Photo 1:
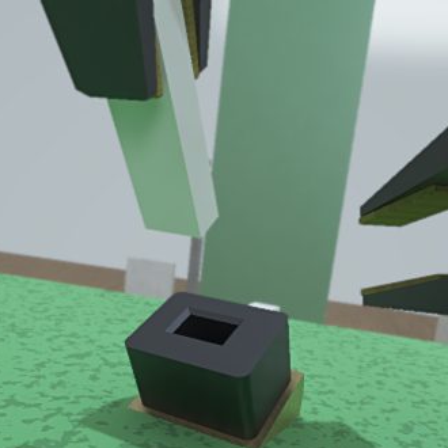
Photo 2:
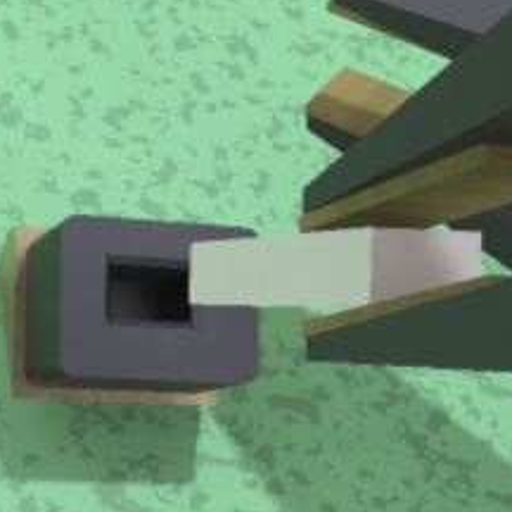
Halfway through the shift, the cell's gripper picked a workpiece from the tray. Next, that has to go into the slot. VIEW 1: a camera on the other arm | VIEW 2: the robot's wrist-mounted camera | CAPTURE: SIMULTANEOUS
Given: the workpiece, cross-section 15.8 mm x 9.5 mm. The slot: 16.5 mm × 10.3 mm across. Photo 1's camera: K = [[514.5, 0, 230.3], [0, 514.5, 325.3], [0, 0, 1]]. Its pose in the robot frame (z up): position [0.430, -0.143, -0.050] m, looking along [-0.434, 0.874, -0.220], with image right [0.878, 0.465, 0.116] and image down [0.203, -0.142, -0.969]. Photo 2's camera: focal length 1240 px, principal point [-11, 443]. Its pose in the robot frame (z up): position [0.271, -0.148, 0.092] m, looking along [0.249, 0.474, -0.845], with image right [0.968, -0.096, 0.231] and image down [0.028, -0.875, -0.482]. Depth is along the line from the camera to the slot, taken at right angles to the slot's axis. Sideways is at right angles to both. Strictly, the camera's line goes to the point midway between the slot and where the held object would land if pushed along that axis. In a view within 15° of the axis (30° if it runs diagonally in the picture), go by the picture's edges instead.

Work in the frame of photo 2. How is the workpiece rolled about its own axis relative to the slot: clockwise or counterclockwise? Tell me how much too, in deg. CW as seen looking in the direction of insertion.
Counterclockwise, 2°

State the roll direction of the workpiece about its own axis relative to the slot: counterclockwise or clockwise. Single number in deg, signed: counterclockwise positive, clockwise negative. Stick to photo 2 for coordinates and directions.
2

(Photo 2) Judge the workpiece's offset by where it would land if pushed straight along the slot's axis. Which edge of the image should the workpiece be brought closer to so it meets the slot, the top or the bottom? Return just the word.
top

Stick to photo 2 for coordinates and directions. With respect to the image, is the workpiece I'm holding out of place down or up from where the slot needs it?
down

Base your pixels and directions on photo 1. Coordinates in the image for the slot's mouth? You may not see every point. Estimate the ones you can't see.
[204, 325]

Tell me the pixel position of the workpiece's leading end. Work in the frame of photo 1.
[182, 222]

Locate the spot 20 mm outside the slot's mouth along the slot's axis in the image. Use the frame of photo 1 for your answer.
[194, 265]

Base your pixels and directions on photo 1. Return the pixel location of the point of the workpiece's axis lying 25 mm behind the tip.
[158, 124]

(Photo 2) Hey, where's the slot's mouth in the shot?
[154, 292]

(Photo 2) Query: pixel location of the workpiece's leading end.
[234, 275]

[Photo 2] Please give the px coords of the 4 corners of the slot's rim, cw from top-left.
[113, 262], [195, 267], [195, 322], [112, 317]

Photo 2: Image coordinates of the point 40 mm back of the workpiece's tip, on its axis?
[381, 270]

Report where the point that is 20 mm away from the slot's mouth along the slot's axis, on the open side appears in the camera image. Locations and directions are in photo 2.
[198, 273]

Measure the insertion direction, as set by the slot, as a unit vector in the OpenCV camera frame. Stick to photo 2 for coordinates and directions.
[-0.25, 0.04, 0.97]

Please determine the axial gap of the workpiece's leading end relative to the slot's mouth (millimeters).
33.5 mm

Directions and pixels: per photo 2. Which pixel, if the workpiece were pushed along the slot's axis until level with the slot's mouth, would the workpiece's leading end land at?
[155, 305]

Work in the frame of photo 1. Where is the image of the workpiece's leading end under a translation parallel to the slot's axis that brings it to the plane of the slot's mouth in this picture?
[200, 330]

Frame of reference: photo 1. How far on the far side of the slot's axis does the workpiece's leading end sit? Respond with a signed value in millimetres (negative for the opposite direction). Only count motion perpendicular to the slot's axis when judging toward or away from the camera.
-2.2
